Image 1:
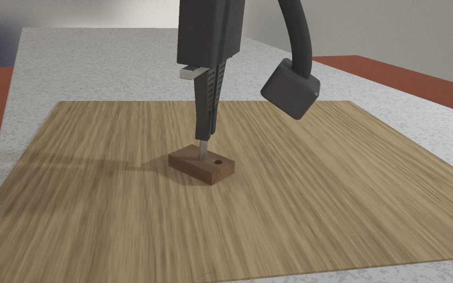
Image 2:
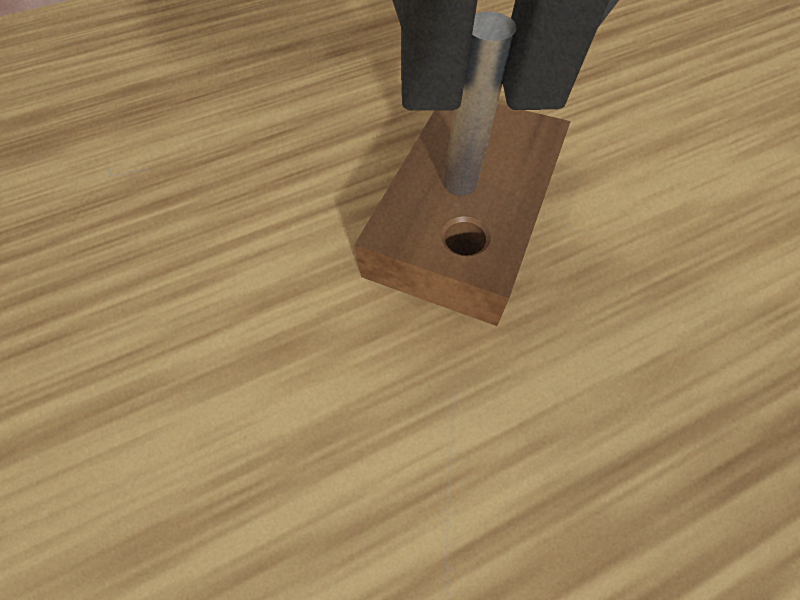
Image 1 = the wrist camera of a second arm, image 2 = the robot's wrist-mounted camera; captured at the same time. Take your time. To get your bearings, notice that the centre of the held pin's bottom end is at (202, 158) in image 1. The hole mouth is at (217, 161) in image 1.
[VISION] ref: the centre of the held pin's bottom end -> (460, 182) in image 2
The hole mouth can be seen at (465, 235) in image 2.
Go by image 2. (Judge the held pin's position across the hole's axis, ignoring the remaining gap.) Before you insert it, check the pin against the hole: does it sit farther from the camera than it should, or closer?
Farther
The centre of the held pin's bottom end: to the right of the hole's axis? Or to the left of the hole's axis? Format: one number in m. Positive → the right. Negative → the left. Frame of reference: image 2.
-0.0027
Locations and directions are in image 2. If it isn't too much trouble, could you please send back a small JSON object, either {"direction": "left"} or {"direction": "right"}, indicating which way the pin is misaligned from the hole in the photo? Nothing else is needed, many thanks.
{"direction": "left"}
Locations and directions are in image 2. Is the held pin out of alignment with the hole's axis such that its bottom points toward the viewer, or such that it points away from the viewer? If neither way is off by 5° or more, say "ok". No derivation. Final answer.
ok
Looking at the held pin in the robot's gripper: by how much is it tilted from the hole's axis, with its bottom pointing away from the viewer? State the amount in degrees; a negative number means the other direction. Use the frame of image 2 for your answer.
1
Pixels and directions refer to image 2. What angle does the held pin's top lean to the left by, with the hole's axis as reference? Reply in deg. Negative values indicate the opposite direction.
-2
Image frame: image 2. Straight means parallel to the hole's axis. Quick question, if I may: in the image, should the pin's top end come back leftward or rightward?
It should come back 2° leftward.
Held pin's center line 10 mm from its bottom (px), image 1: (203, 148)
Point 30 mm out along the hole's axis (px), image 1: (219, 128)
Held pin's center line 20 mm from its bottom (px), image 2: (477, 94)
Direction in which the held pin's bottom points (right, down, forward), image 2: [-0.01, 0.45, 0.89]
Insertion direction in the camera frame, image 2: [0.03, 0.48, 0.88]
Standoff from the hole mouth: 0.0003 m
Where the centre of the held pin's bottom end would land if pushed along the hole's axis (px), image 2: (460, 183)
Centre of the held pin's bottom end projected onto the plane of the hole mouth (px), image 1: (202, 159)
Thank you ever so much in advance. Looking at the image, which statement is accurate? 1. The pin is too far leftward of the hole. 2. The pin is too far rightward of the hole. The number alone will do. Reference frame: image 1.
1
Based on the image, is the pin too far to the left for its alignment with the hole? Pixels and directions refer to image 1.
Yes
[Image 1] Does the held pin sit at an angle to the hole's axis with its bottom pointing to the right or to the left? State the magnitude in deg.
2° left
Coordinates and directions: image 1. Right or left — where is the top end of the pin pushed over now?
It is pushed over to the right.
